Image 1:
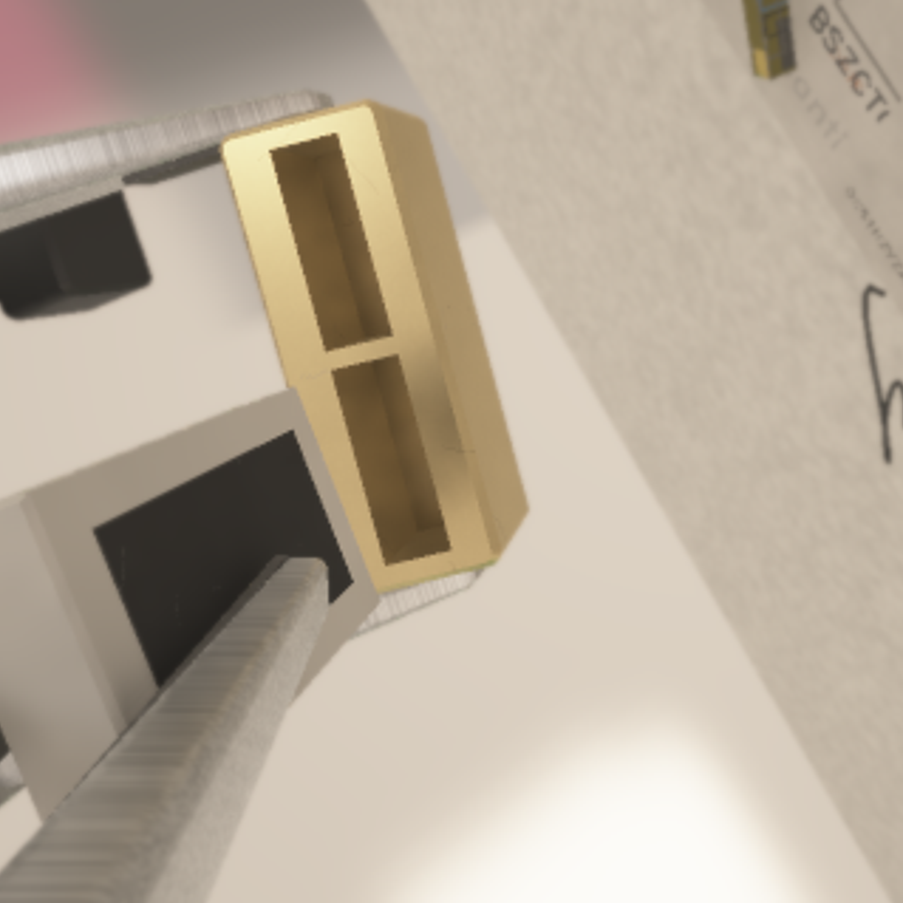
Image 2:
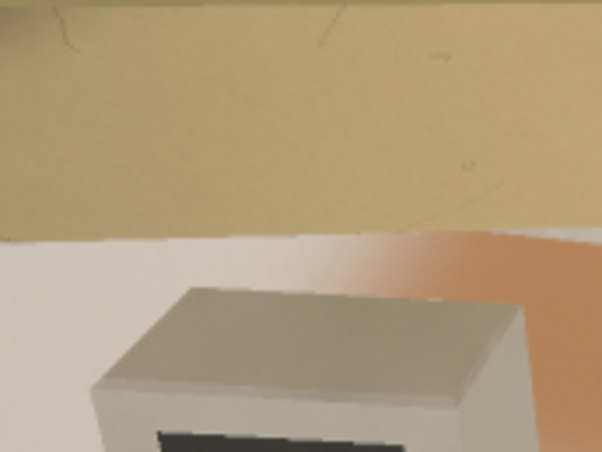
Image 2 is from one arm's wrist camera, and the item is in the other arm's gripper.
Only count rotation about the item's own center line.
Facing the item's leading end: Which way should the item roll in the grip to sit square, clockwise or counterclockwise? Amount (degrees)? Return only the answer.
21° counterclockwise
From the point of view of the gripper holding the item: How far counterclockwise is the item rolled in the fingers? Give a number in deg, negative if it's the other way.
21
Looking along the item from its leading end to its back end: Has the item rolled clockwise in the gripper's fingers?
Yes
